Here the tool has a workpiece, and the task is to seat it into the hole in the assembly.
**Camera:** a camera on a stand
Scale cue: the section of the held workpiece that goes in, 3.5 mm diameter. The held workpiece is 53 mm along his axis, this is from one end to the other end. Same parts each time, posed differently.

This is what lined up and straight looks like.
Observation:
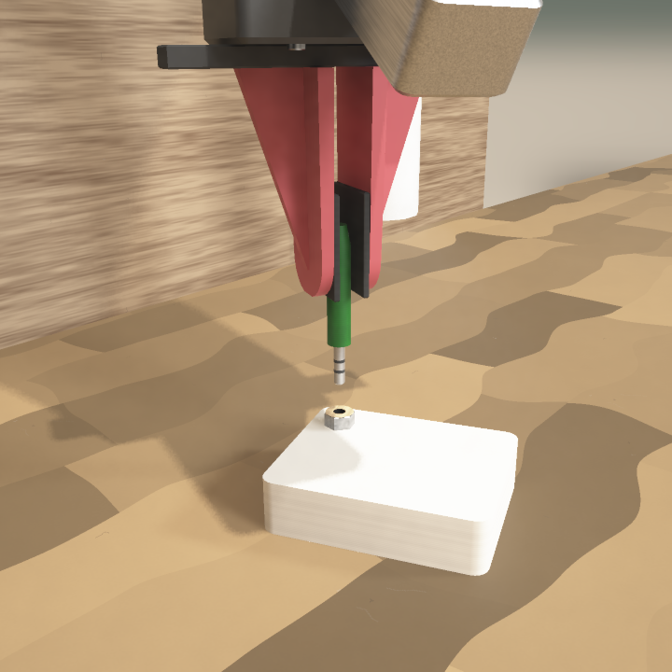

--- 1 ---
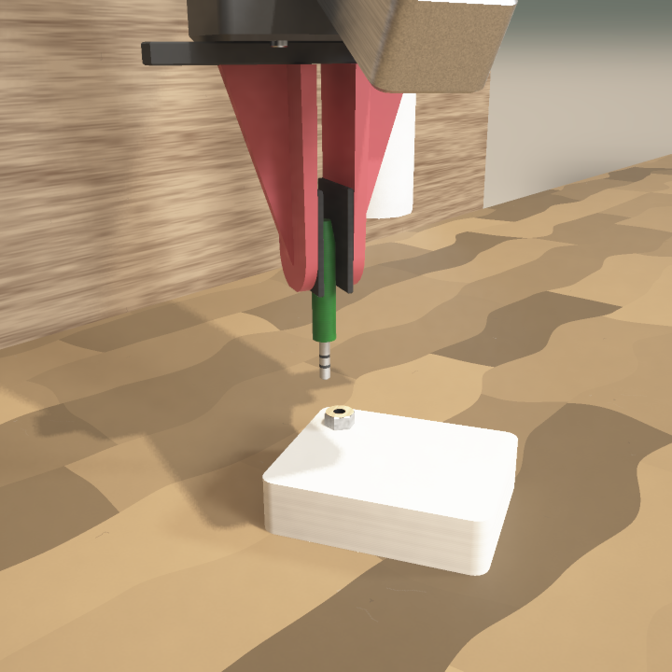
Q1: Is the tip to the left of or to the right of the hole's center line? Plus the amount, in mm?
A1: 4.7 mm left

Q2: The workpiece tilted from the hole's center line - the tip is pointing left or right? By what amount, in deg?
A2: 0 deg

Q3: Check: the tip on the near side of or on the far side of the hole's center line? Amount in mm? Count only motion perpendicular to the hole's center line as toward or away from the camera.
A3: 2.4 mm to the far side

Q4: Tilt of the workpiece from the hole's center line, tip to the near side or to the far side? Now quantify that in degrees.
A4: 0 deg

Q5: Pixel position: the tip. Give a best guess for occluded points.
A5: [324, 378]

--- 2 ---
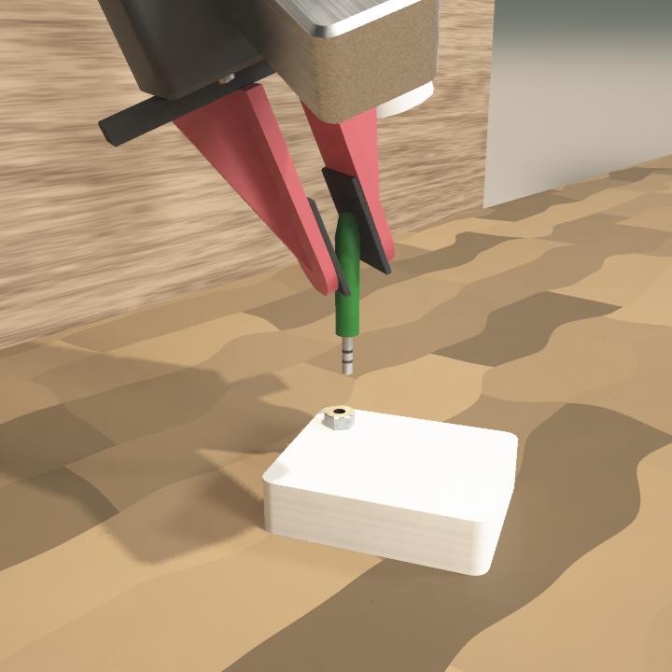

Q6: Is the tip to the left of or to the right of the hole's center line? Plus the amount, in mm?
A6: 2.7 mm right

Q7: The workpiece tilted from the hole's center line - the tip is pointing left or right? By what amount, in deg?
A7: 0 deg

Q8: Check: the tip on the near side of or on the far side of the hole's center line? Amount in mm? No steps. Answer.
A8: 1.2 mm to the far side

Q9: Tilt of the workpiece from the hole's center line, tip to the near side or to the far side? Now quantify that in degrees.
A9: 0 deg

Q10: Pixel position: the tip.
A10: [347, 373]

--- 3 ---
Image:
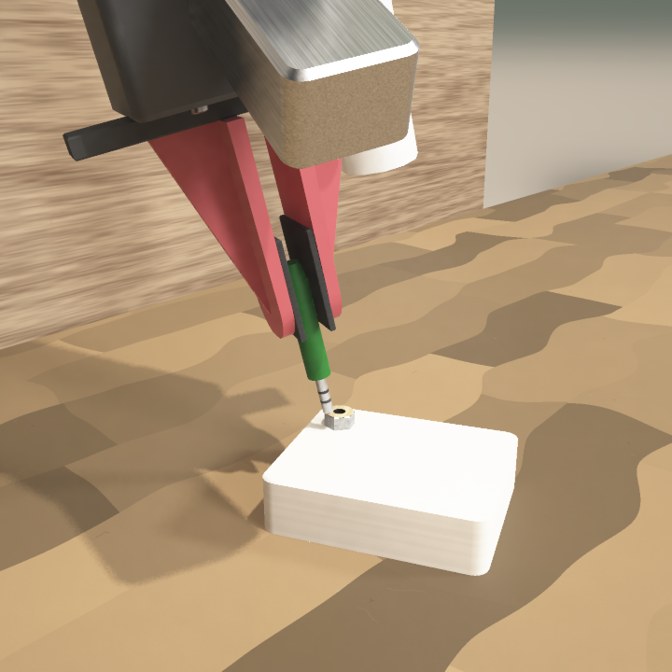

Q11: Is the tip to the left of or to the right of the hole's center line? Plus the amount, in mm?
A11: 3.6 mm left

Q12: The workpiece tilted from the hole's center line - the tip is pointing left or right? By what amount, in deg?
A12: 12 deg right

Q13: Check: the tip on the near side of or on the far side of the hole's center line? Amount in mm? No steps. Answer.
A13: 4.5 mm to the near side

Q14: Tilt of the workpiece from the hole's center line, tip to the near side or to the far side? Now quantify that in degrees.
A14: 5 deg to the far side

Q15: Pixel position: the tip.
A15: [328, 411]

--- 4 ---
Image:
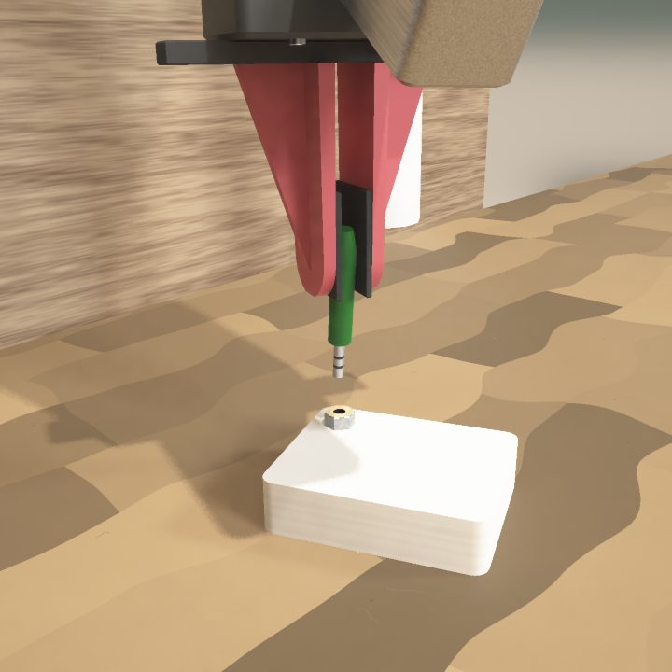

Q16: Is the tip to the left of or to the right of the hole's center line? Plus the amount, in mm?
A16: 0.5 mm left

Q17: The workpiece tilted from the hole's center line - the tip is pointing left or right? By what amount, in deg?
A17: 3 deg left

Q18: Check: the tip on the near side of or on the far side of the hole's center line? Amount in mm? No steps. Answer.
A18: 3.0 mm to the far side

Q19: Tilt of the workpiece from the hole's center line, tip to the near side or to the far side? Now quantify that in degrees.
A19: 11 deg to the far side

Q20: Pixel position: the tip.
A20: [337, 376]

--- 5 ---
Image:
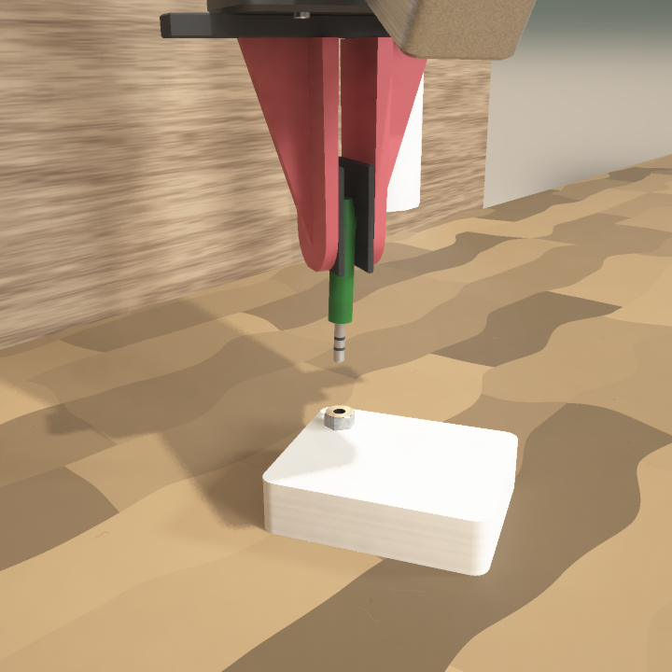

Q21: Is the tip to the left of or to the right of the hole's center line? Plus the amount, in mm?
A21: 0.2 mm left

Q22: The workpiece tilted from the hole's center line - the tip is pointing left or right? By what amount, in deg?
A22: 2 deg left

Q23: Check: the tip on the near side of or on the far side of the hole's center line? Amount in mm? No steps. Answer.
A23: 0.0 mm

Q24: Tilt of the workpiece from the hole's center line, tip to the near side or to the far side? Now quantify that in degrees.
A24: 1 deg to the near side

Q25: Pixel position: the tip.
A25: [338, 361]

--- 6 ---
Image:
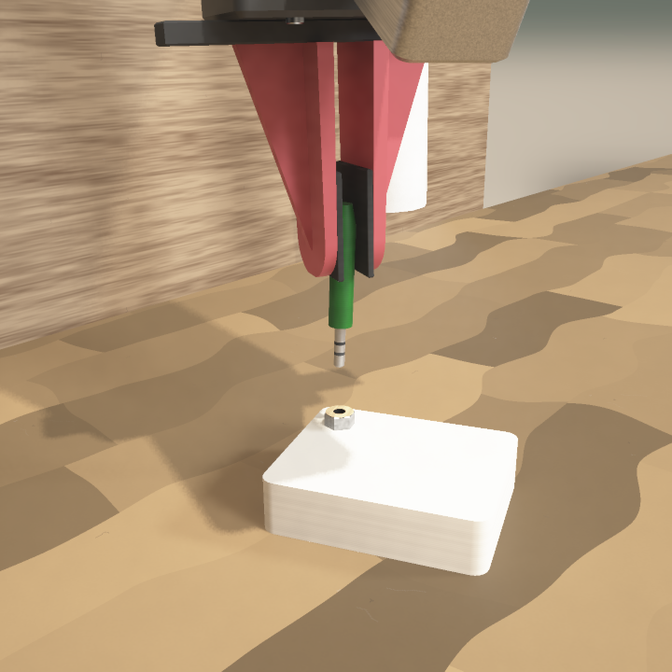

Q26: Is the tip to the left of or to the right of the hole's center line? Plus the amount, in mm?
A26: 0.1 mm left

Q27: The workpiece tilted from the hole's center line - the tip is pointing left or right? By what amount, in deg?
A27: 2 deg left

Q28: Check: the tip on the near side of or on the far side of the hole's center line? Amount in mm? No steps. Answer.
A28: 1.0 mm to the near side

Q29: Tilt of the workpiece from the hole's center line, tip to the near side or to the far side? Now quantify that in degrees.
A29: 0 deg

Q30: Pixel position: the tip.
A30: [339, 366]

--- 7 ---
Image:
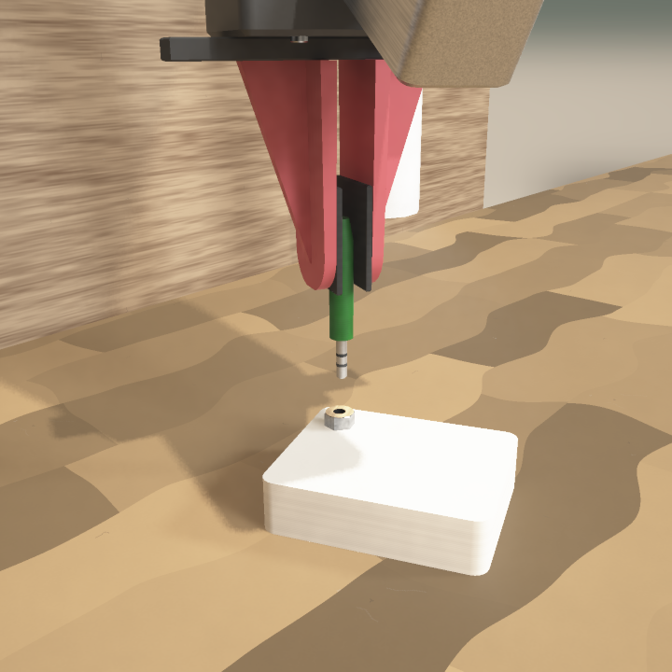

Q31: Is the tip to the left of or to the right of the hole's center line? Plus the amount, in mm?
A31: 0.8 mm right

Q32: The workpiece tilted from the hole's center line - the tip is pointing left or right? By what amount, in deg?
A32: 0 deg

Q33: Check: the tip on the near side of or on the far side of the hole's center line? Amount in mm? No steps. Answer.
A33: 0.7 mm to the far side

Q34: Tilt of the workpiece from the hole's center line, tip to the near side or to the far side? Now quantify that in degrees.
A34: 0 deg

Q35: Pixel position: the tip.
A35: [341, 377]
